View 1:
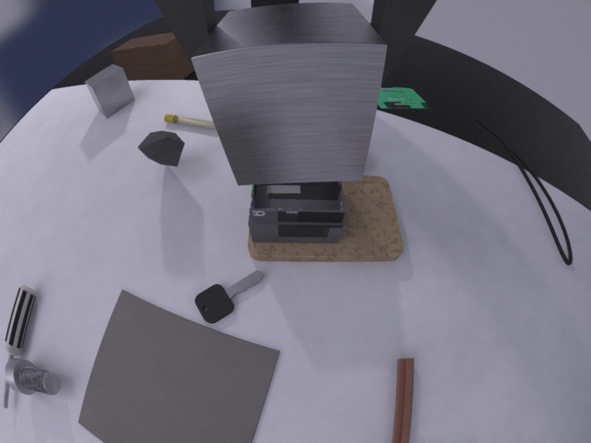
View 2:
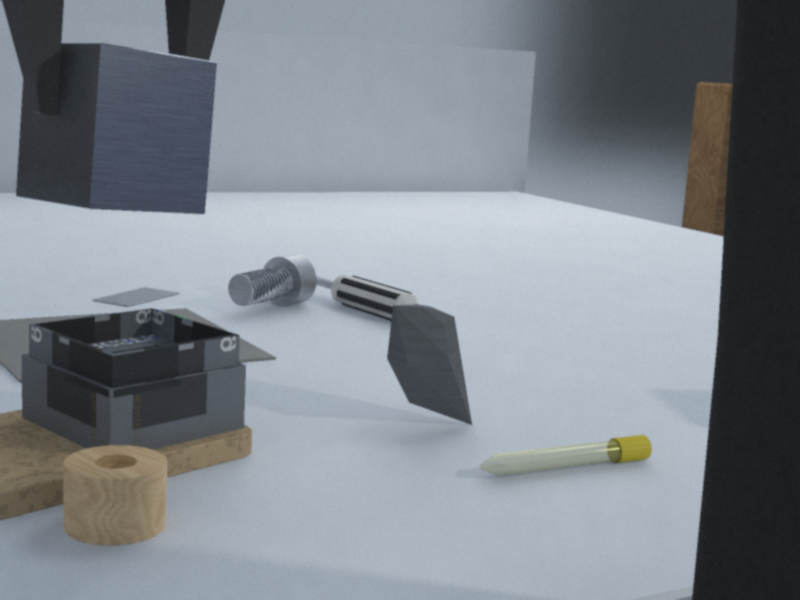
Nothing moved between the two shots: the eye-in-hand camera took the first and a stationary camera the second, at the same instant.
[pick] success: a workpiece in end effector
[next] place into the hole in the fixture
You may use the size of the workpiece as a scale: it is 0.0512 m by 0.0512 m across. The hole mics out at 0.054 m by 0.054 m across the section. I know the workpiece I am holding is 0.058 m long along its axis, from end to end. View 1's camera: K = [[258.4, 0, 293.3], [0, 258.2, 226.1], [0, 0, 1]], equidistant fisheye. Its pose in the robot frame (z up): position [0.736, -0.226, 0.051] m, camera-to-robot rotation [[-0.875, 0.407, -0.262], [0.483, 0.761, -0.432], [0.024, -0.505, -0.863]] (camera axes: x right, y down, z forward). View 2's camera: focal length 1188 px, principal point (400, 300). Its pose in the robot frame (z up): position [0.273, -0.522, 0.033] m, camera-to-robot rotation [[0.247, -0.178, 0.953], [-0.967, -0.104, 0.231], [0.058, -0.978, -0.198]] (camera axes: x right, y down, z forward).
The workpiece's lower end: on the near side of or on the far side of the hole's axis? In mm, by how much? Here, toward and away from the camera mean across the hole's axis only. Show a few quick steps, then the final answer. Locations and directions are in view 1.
View 1: lower end at (298, 140), hole at (297, 174)
View 2: lower end at (110, 205), hole at (134, 329)
Let g be the gap along the axis, d the offset away from view 1's camera, and s the offset to the right in view 1
s ≈ -0.1 mm
In view 1 it looks 16.3 mm out along the axis: 0.67 g + 0.74 d = 16.3
In view 2 it looks 47.3 mm out along the axis: 0.97 g - 0.19 d - 0.12 s = 47.3
Solving: g = 45.1 mm, d = -18.8 mm
Answer: 18.8 mm to the near side
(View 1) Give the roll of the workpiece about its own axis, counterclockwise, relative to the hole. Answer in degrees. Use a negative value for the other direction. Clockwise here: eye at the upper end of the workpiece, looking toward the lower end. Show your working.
Across its lower end, its midline runs from (245, 144) to (353, 139)
Matched to the hole, that would run from (245, 144) to (353, 139)
So it's rolled about 0°
Answer: 0
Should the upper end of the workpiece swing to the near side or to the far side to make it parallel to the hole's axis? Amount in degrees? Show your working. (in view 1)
If it were straight, the workpiece would be seen about 49° from end-on
It's seen about 48° from end-on
Its upper end leans 49 - 48 = 1° to the near side, so its lower end points to the far side
Answer: 1 degree to the far side
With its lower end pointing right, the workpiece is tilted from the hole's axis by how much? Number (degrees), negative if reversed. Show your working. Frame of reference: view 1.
Lower end at (298, 140)
50 mm back along its center line: (290, 39)
If it were straight, that would be at (304, 38)
The difference has a component of 13.2 px left
At about 2.9 px/mm, that's 13.2 / 2.9 = 4.6 mm
Its upper end leans asin(4.6 / 50) = 5° that way, so its lower end points right
Answer: +5
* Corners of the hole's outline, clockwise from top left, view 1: (259, 146), (334, 148), (342, 210), (251, 208)
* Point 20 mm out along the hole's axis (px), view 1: (298, 152)
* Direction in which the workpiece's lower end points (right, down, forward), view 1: [0.07, 0.48, 0.88]
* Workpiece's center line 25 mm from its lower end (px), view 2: (115, 140)
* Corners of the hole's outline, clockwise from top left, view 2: (33, 324), (152, 308), (235, 334), (113, 353)
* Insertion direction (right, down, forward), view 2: [-0.06, 0.98, 0.20]
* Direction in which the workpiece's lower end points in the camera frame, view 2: [-0.10, 0.99, 0.11]
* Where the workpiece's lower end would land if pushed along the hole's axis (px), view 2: (109, 319)
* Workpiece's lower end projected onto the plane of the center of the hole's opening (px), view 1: (295, 197)
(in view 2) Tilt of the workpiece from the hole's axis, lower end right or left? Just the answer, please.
Left
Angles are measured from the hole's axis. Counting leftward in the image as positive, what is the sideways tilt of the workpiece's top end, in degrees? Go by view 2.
-3°
